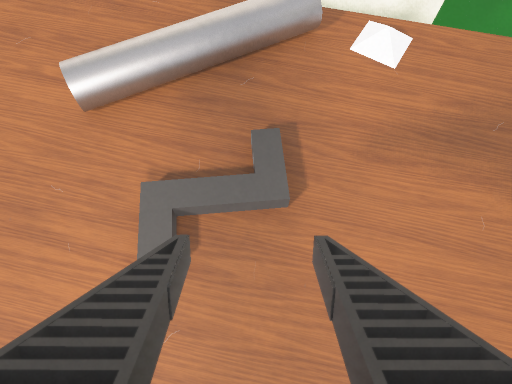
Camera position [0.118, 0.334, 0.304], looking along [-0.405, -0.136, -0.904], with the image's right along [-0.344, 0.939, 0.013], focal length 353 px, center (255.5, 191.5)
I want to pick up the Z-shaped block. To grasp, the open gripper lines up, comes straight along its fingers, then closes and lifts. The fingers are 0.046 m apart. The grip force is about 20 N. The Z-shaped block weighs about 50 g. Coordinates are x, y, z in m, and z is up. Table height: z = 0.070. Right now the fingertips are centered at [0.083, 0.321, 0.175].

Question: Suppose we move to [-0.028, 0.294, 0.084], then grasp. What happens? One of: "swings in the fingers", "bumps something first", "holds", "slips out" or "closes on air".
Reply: holds

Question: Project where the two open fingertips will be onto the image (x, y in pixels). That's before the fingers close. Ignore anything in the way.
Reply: [238, 133] and [300, 134]

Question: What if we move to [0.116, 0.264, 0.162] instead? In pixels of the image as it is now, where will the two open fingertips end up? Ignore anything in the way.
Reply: [27, 286] and [144, 286]
